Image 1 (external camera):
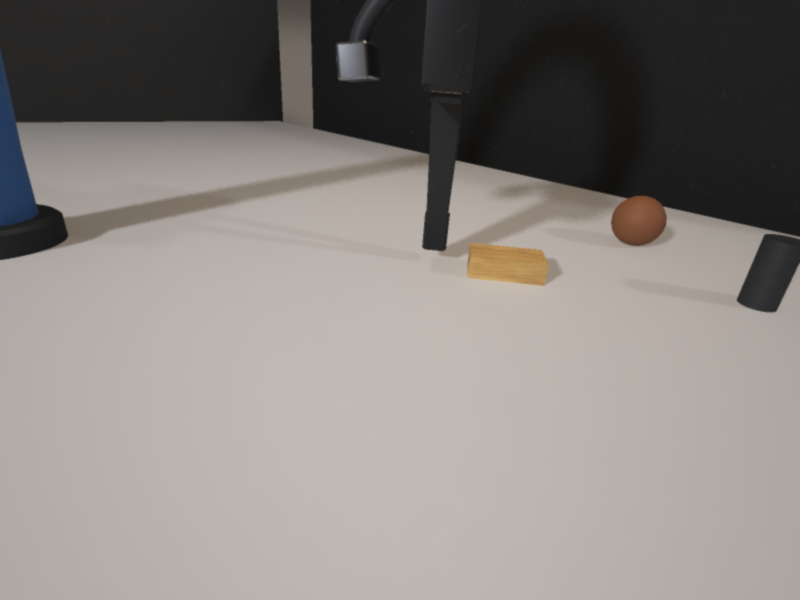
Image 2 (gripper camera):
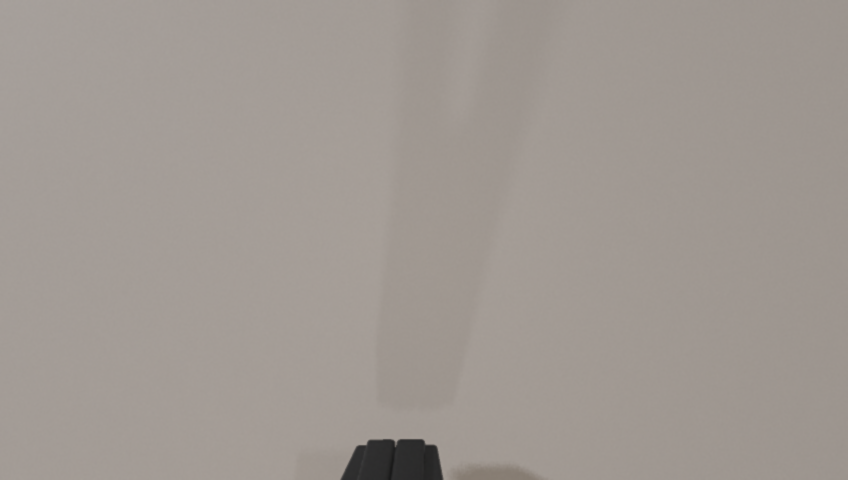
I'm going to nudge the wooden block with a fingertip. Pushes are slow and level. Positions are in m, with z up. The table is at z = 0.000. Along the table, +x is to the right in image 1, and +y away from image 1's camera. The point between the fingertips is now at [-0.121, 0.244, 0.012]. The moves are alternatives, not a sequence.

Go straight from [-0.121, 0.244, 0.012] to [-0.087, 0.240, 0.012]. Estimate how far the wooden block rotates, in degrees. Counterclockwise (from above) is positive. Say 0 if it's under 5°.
-8

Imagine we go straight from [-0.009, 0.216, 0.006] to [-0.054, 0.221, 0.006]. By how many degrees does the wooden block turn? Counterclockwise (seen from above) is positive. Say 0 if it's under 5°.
0

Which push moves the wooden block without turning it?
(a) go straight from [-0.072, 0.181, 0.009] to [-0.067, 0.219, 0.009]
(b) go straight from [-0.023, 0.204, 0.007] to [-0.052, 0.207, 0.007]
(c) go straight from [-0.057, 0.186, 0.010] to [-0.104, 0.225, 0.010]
(a)

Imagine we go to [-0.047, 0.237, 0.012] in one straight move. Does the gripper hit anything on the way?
Yes

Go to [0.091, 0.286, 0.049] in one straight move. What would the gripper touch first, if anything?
The wooden block

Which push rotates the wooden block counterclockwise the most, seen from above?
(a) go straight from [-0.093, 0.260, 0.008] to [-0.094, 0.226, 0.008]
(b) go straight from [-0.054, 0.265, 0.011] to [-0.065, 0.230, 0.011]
(a)

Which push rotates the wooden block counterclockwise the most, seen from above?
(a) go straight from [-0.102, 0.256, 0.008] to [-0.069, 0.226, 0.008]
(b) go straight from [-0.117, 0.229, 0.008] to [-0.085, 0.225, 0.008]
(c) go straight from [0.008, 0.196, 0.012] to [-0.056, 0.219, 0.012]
(a)
